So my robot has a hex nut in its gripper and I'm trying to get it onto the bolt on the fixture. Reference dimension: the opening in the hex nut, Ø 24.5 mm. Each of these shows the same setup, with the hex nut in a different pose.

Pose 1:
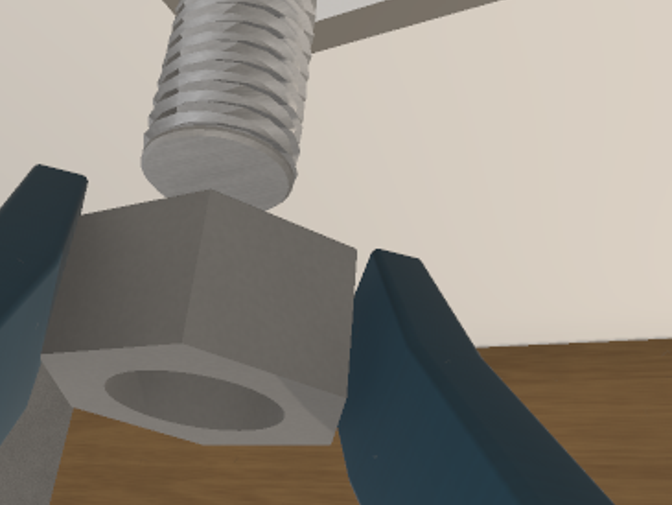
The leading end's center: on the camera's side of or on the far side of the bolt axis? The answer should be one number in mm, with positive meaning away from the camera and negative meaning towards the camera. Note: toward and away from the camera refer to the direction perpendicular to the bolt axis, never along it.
5
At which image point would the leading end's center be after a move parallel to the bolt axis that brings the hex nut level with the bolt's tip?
(228, 199)
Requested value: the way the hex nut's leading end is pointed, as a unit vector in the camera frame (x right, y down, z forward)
[0.16, -0.85, 0.51]

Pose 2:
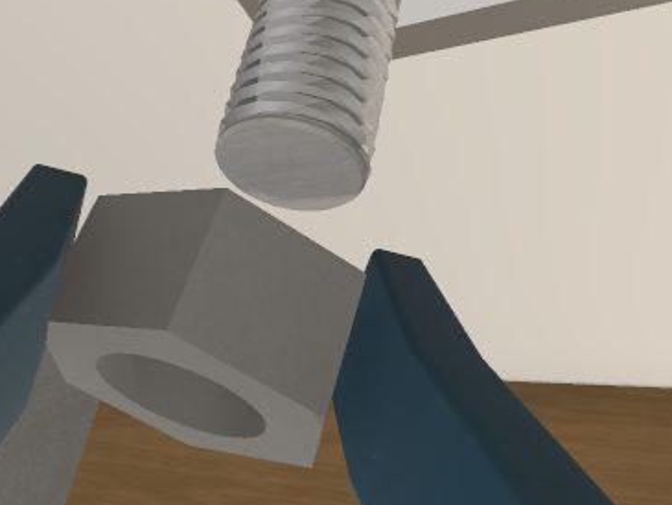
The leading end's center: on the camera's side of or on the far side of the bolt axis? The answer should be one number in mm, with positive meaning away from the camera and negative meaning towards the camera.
7
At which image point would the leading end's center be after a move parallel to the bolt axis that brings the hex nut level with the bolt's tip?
(251, 187)
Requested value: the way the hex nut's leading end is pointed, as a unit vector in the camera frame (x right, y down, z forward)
[0.34, -0.79, 0.51]

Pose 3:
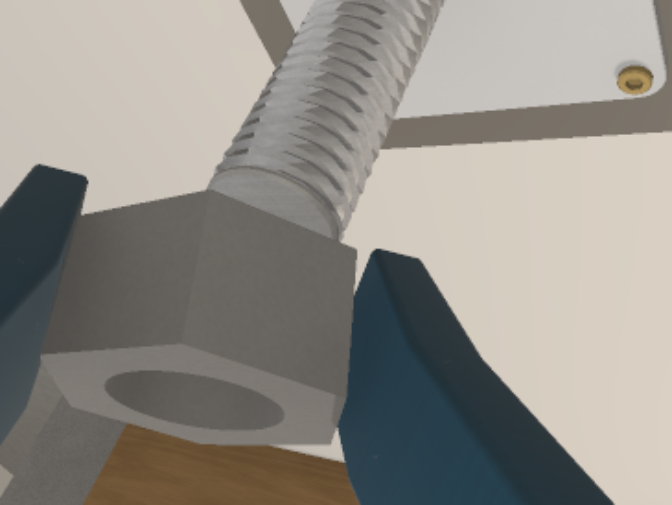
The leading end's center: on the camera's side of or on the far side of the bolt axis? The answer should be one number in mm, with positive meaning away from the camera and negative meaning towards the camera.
-5
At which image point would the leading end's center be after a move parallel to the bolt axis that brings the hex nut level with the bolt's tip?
(255, 196)
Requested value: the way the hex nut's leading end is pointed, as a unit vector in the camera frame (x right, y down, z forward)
[0.16, -0.85, 0.50]

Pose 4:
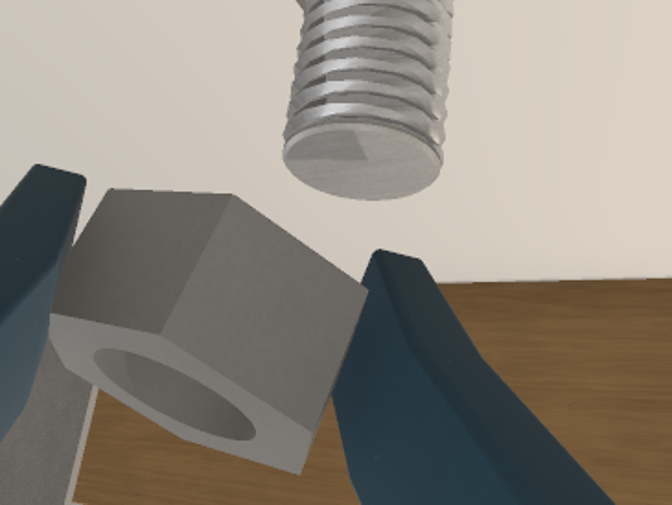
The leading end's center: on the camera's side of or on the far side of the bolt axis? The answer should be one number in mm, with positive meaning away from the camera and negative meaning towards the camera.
6
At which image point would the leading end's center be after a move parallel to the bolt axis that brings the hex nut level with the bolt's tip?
(252, 170)
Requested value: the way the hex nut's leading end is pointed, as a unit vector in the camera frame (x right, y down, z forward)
[0.42, -0.78, 0.46]

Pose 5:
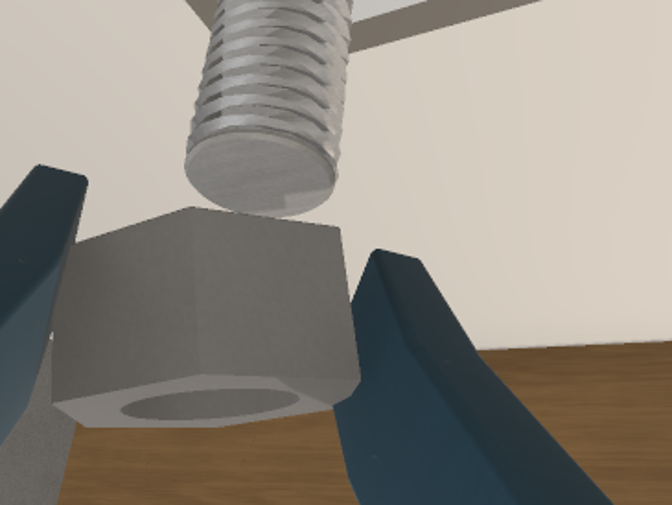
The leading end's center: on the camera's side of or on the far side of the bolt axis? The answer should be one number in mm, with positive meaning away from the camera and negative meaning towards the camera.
3
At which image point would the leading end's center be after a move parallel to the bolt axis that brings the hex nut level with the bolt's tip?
(215, 184)
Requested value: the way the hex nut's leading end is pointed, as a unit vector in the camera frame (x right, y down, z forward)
[-0.07, -0.91, 0.40]

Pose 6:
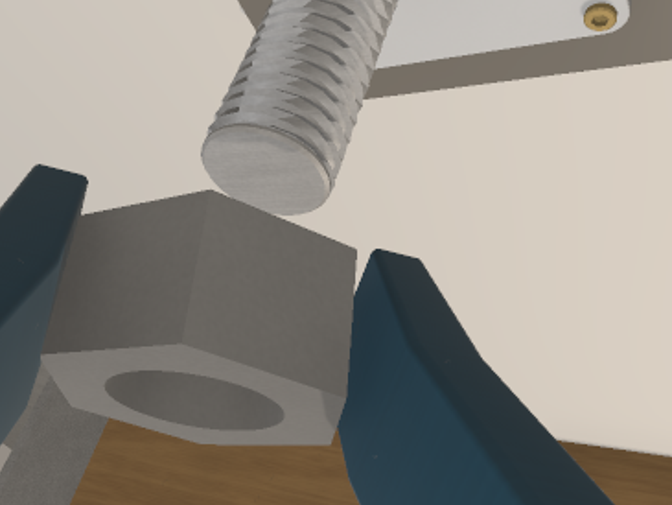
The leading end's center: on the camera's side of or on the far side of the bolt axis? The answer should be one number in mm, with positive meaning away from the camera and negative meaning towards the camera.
-7
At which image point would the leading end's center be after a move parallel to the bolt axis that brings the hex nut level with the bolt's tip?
(266, 150)
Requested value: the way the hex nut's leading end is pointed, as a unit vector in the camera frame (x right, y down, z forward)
[0.16, -0.85, 0.50]

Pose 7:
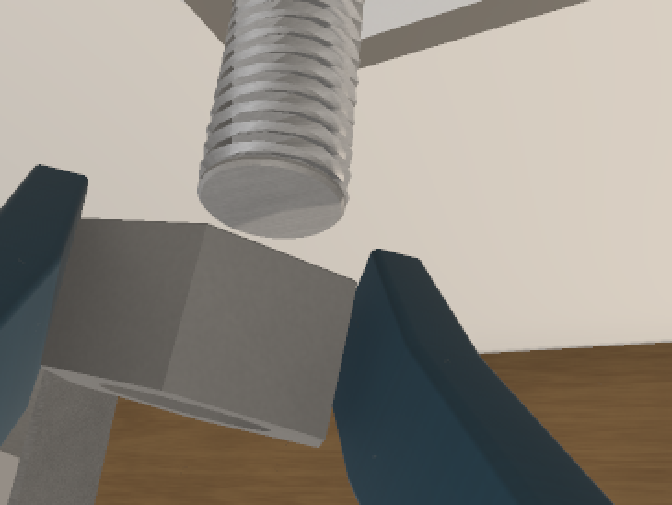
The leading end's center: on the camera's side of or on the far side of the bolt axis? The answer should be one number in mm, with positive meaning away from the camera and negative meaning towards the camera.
0
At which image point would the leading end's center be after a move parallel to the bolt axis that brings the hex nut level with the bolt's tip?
(232, 197)
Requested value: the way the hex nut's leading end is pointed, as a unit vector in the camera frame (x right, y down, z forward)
[0.25, -0.92, 0.31]
